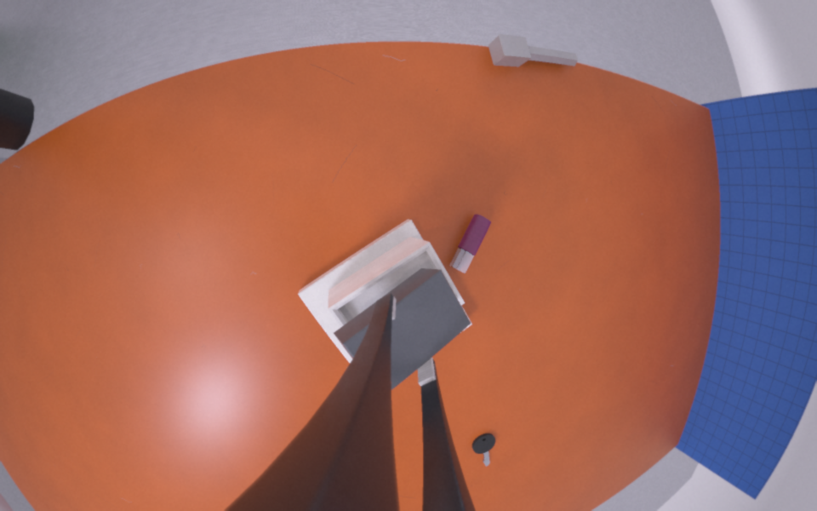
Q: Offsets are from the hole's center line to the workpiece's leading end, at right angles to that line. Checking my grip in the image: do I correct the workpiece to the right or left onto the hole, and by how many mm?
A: Right, 5 mm
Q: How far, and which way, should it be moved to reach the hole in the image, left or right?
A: 5 mm right
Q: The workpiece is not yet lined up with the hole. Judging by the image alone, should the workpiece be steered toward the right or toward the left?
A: Toward the right
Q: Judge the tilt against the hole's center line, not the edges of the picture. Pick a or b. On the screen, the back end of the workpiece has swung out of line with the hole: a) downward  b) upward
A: b
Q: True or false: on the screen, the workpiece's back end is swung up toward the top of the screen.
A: True
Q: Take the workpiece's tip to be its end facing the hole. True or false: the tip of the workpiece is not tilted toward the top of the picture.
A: True
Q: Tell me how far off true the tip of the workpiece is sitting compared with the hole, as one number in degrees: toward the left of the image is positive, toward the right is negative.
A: 11°
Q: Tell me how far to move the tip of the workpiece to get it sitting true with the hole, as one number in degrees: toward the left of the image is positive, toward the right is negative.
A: -11°
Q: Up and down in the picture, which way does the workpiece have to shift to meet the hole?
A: Up
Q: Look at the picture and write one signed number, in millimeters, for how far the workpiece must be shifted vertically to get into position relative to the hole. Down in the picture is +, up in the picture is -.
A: -6 mm
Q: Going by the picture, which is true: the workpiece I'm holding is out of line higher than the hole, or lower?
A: lower
